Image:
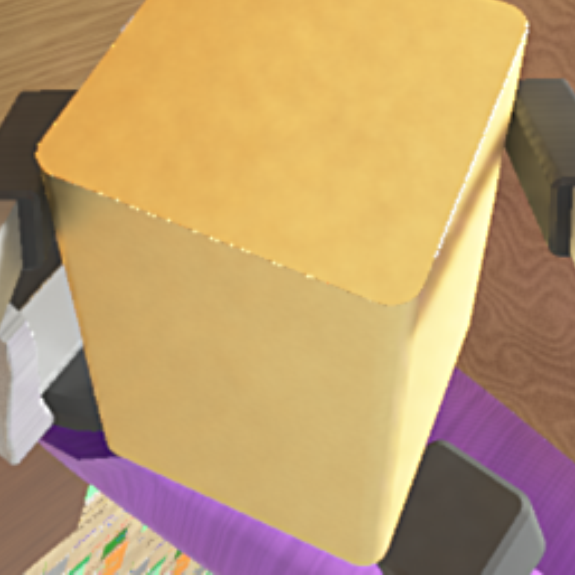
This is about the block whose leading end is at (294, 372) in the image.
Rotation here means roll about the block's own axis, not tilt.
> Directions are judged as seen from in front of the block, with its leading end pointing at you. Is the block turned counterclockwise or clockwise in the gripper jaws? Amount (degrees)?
25 deg counterclockwise

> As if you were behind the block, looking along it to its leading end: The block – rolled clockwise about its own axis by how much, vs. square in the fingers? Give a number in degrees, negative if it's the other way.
25

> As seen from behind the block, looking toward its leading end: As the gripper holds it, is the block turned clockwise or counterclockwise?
Clockwise

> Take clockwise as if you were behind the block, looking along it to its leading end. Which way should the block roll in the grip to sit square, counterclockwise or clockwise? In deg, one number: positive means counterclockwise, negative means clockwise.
25
